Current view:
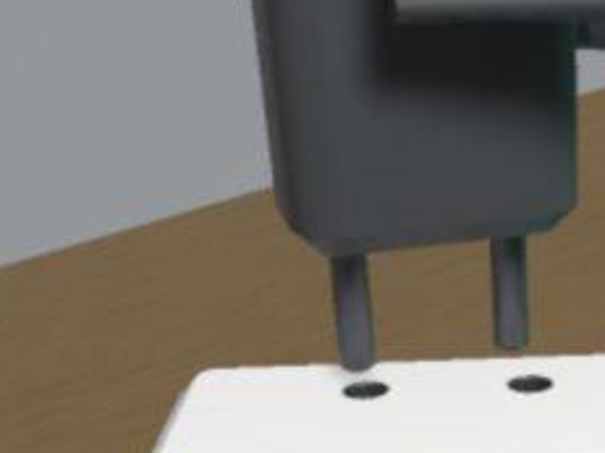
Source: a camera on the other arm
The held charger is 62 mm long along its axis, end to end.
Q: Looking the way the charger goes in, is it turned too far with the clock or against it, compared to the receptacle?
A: Against it
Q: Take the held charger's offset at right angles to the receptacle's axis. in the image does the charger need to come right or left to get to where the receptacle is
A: right
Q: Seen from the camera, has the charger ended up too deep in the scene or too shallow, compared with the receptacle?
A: Too deep
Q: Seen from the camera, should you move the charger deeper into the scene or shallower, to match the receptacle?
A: Shallower
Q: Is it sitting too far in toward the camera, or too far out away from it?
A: Too far out away from it
